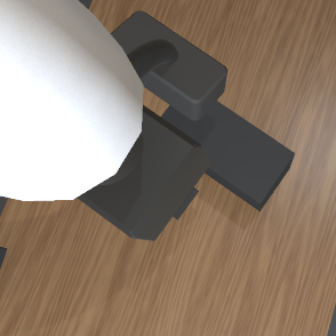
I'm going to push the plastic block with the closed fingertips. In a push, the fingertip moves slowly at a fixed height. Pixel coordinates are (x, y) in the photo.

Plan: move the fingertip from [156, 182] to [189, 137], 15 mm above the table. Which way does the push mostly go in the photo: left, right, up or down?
up

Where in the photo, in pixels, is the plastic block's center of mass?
[226, 150]

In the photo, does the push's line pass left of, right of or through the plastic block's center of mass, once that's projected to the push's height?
Left of it

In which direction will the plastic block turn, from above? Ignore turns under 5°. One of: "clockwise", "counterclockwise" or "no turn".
clockwise
